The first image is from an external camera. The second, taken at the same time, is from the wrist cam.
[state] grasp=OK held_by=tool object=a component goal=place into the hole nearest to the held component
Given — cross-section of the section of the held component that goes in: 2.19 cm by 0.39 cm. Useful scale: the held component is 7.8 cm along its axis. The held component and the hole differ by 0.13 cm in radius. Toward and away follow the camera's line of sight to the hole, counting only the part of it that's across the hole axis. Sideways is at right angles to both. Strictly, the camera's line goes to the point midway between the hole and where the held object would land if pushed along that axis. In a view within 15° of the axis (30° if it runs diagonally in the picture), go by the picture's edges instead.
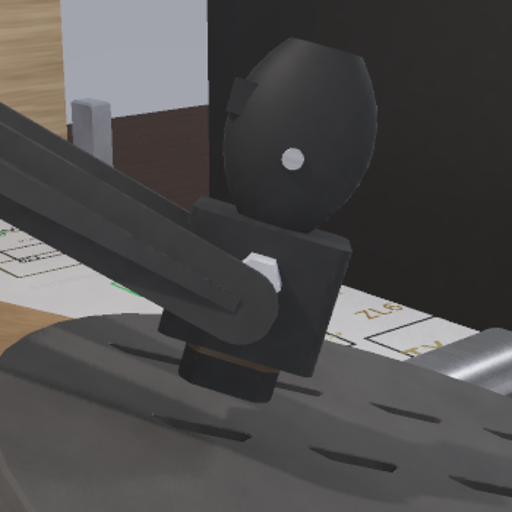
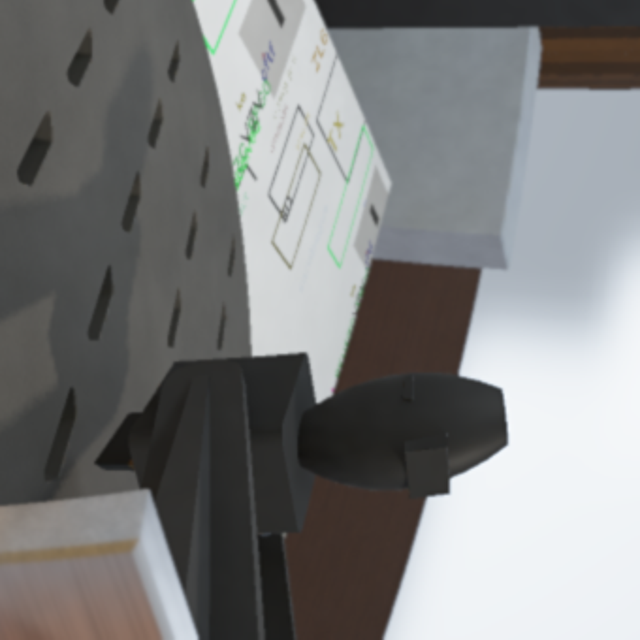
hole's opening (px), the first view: [205, 428]
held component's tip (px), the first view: [222, 390]
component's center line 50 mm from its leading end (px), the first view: [287, 175]
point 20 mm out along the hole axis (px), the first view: [233, 348]
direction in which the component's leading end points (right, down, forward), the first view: [-0.27, 0.94, 0.20]
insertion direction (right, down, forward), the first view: [-0.31, 0.93, 0.22]
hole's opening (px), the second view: [63, 437]
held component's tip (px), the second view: [113, 444]
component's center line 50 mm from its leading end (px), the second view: [358, 434]
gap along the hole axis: 10 mm
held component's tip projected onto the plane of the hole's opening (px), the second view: [66, 443]
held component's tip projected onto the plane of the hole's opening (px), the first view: [207, 432]
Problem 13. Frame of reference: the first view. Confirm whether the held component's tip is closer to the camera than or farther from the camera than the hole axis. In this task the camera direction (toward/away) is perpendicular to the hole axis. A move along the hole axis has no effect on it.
closer
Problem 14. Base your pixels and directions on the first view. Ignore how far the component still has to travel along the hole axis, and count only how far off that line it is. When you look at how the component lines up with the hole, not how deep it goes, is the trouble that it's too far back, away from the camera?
No
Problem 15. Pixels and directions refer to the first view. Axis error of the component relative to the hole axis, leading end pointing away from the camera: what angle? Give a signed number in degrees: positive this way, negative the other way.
-1
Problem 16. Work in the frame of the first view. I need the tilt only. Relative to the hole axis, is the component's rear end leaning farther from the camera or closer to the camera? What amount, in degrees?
farther, 1°
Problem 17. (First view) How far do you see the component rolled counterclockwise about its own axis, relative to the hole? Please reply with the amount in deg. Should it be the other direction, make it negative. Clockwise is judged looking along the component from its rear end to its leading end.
-23
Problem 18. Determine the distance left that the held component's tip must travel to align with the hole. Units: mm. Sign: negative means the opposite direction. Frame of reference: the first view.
1
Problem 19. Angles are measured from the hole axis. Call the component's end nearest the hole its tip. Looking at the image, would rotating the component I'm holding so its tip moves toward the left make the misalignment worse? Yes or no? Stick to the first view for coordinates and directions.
No
